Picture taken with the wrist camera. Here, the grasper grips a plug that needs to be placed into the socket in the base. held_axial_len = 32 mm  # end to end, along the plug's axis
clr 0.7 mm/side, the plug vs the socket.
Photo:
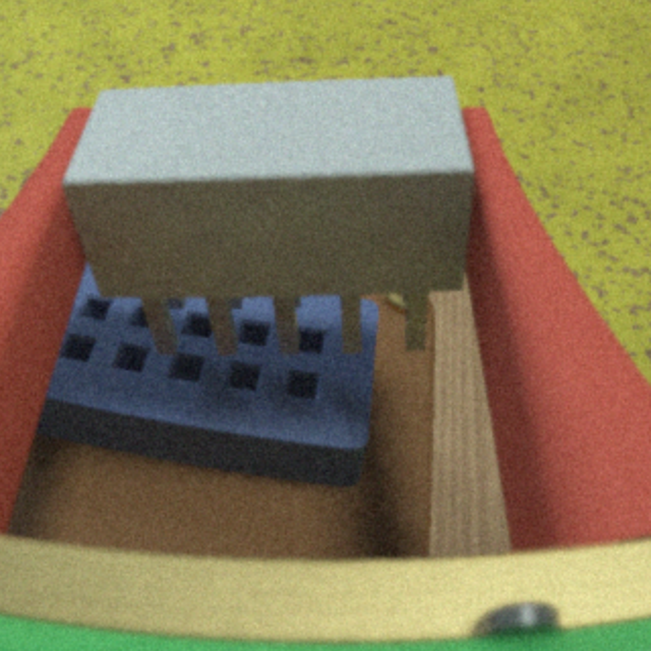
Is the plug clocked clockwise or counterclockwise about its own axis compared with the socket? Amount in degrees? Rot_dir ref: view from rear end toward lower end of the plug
counterclockwise, 5.9°
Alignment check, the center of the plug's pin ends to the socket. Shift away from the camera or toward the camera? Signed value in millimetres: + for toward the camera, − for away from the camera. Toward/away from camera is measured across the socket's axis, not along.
-3
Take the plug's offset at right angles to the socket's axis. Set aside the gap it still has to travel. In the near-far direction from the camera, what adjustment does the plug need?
Move it farther from the camera.
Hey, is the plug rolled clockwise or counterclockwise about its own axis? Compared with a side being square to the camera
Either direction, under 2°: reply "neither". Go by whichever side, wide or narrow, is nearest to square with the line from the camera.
clockwise
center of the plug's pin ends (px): (291, 323)
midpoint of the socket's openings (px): (194, 345)
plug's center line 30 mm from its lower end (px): (269, 142)
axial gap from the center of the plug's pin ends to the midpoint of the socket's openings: 8 mm
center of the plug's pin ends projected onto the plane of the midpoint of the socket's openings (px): (289, 358)
